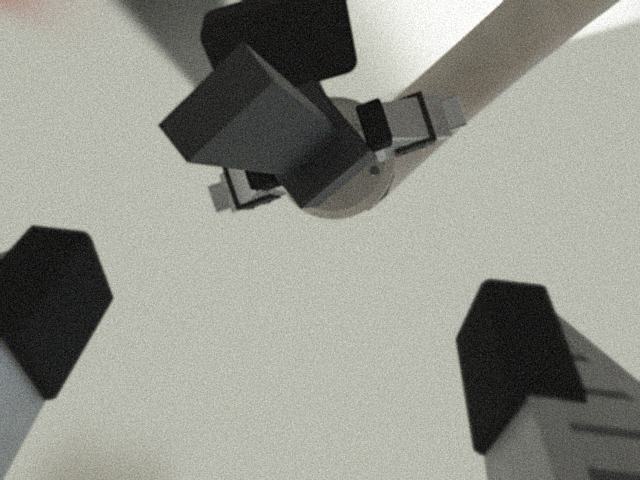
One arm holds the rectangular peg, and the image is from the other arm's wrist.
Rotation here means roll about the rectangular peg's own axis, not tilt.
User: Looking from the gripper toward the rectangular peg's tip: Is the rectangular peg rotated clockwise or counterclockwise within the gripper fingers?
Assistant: clockwise

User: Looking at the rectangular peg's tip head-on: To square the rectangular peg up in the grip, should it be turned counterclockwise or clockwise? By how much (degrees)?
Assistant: clockwise, 20 degrees

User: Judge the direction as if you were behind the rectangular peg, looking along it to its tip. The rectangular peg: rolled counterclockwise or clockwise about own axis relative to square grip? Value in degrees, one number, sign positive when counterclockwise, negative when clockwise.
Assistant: -20

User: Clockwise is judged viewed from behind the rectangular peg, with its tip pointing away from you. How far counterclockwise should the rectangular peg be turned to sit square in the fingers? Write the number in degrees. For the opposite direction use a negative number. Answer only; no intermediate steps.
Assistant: +20
